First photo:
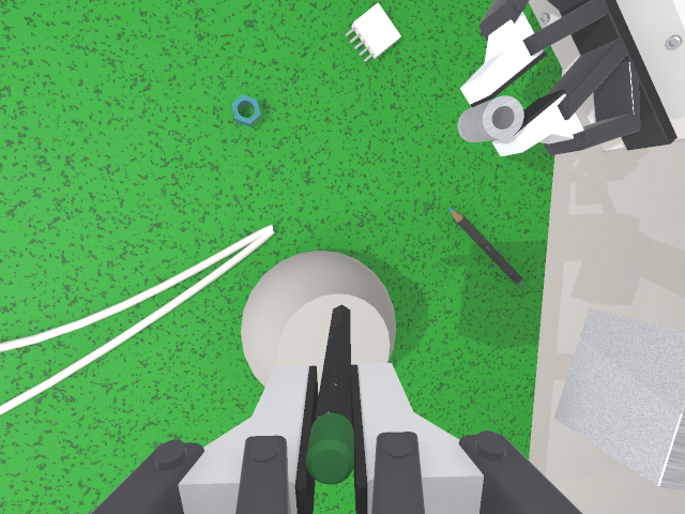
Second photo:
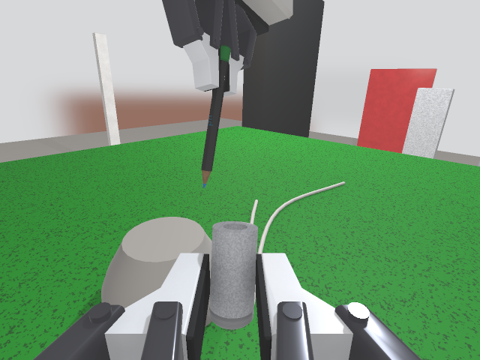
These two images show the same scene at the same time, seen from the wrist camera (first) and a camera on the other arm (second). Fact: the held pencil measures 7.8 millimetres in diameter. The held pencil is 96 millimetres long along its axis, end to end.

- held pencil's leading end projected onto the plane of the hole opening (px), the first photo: [342, 303]
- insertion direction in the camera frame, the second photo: [-0.05, 1.00, 0.05]
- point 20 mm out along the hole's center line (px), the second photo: [238, 168]
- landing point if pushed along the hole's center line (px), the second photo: [203, 191]
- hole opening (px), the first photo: [503, 117]
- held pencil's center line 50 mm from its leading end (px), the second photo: [214, 116]
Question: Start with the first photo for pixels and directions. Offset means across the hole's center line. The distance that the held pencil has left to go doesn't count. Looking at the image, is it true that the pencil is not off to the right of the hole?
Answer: Yes
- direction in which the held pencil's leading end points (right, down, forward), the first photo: [0.02, -0.11, 0.99]
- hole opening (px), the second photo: [235, 226]
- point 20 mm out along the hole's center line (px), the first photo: [529, 111]
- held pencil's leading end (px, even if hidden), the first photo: [342, 305]
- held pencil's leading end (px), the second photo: [203, 187]
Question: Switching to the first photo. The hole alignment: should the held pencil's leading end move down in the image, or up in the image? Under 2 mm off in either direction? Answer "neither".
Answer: up
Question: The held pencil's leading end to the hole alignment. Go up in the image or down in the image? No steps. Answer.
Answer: up
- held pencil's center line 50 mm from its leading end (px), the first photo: [338, 352]
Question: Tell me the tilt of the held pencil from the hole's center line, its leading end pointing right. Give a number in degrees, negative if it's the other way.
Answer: +1
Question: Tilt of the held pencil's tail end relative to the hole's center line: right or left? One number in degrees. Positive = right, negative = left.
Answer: -1
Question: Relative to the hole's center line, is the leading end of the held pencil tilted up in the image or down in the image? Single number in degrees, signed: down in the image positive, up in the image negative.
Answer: +8
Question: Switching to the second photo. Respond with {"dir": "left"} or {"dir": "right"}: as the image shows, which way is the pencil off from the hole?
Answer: {"dir": "left"}
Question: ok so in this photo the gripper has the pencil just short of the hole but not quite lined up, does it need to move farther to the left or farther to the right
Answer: farther to the right
